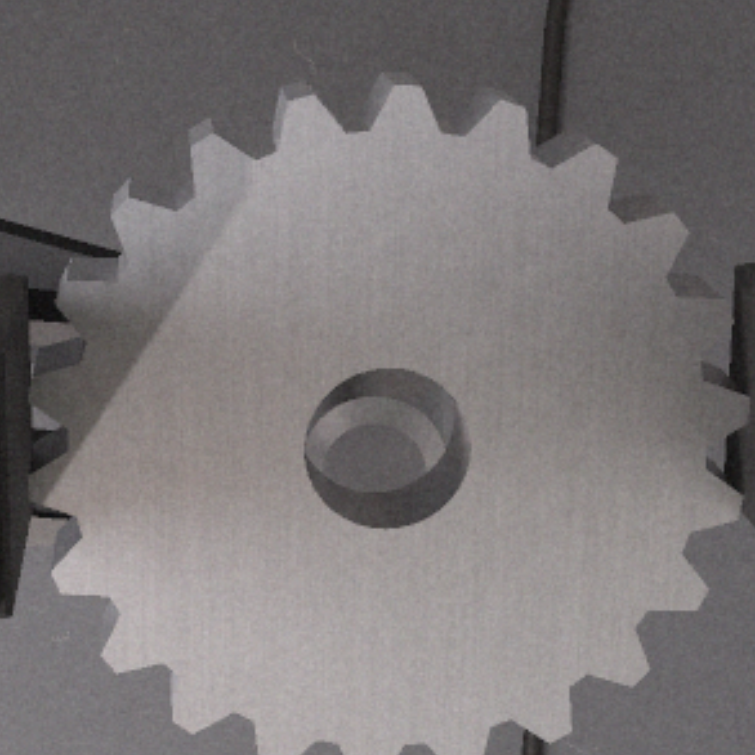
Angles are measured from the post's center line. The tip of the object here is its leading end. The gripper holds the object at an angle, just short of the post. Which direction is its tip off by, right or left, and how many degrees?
Left, 6 degrees
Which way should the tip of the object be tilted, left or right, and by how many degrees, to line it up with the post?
Right, 6 degrees
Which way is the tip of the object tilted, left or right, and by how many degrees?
Left, 6 degrees
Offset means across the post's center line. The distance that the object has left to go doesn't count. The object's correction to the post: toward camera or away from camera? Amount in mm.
Away from camera, 8.1 mm.
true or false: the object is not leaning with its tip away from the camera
false
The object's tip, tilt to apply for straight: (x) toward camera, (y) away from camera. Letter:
x
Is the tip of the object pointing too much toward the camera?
No
